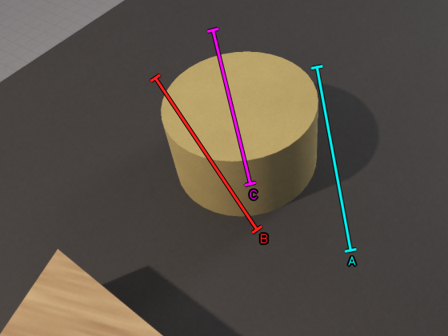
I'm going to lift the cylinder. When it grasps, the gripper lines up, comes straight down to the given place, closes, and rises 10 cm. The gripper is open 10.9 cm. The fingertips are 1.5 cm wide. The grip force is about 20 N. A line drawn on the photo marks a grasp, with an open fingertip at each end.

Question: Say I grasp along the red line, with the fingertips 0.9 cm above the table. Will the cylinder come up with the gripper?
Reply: Yes
